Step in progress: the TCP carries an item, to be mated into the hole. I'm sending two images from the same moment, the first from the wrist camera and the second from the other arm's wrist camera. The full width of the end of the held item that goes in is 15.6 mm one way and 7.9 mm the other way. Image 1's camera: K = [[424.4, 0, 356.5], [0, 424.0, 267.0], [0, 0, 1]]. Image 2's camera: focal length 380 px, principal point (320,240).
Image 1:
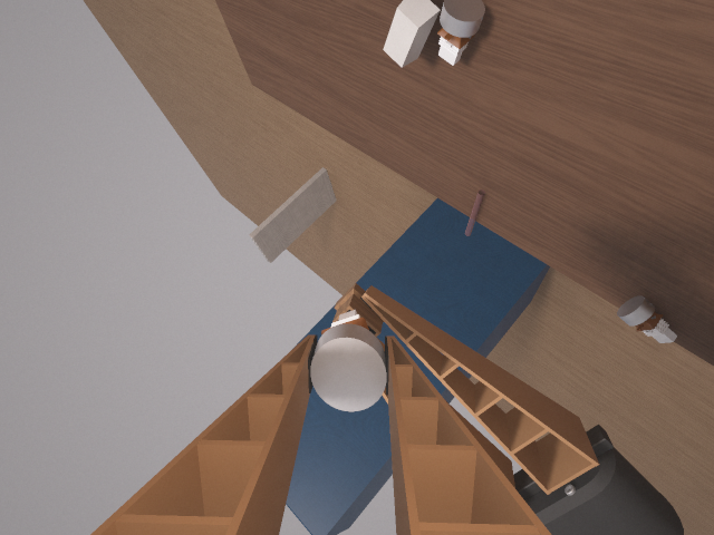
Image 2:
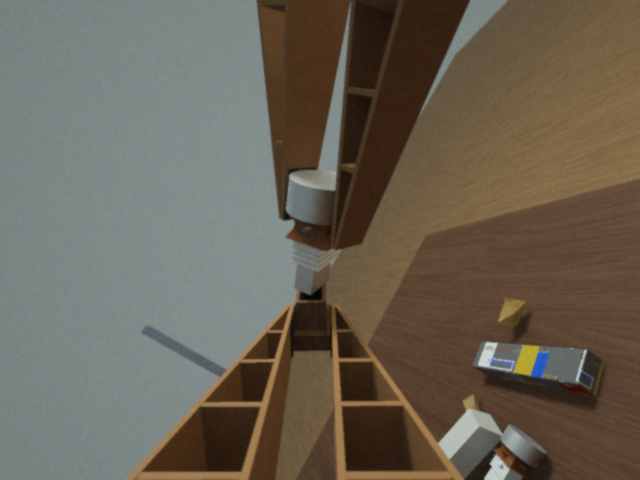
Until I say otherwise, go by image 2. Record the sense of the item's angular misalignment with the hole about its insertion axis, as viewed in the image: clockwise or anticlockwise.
clockwise

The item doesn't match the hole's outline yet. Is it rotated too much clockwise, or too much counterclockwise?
It's rotated too much clockwise.

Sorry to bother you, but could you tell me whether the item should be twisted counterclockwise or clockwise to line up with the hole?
Counterclockwise

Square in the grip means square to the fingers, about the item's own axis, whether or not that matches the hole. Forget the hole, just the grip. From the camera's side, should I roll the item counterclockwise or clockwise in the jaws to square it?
clockwise

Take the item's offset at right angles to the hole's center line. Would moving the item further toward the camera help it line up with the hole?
Yes

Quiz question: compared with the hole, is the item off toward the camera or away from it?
Away from it

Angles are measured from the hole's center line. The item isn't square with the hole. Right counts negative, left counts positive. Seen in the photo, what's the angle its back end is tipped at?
-8.6°

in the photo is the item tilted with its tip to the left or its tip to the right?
left
